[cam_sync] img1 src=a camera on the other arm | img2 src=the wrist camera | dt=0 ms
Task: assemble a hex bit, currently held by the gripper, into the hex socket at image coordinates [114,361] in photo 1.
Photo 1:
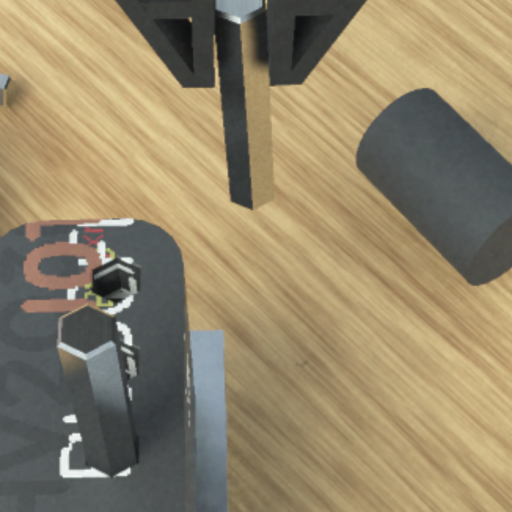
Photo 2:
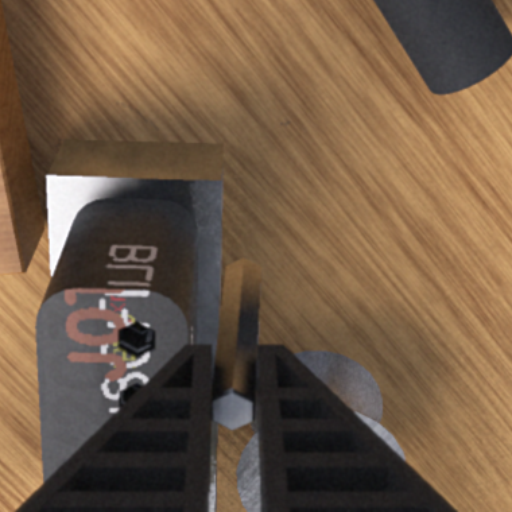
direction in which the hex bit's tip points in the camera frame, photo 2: [0.06, -0.35, 0.94]
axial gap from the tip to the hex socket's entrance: 0.3 mm
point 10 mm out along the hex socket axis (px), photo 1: (106, 318)
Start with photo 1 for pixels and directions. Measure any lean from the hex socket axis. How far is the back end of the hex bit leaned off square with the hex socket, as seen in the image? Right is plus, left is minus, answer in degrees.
-2°
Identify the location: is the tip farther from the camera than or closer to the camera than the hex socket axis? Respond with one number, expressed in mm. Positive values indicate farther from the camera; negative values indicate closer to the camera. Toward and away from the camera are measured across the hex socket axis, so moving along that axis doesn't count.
24.1
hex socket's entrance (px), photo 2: (137, 400)
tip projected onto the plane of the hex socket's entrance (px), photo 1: (252, 192)
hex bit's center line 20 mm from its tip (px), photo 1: (245, 91)
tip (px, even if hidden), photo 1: (252, 191)
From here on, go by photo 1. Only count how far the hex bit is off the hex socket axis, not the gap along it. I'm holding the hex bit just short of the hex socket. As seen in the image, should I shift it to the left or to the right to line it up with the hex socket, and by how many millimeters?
To the left, 19.4 mm
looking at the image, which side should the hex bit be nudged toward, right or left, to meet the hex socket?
left
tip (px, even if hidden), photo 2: (243, 274)
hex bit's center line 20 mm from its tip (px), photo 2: (238, 344)
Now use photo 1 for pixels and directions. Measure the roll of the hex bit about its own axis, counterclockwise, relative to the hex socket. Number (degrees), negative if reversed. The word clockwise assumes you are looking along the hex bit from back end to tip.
1
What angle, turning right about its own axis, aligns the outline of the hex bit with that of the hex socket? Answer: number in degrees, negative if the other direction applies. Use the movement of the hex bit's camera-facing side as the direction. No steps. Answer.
-1
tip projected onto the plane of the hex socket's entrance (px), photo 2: (243, 273)
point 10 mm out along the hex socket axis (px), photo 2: (130, 438)
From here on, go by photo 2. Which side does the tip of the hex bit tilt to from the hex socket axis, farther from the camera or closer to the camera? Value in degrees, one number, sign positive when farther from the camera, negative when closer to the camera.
-1
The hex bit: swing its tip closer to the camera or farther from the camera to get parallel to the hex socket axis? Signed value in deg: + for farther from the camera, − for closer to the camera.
1
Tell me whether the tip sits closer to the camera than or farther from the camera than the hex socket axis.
closer
